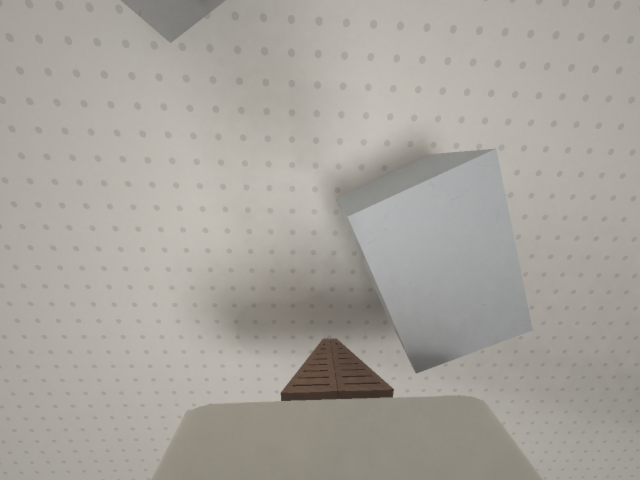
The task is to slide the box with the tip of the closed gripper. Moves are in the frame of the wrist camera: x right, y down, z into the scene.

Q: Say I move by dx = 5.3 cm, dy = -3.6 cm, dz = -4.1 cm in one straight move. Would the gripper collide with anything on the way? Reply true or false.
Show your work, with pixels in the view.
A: Path of the gripper's tip: [329, 345] to [453, 305]
Height above the table: 1.5 cm to 4.4 cm
After 2.7 cm, a finger hits the box at [404, 346].
Answer: true

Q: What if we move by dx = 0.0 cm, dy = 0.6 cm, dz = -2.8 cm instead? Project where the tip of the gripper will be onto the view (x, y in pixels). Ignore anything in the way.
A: [331, 383]
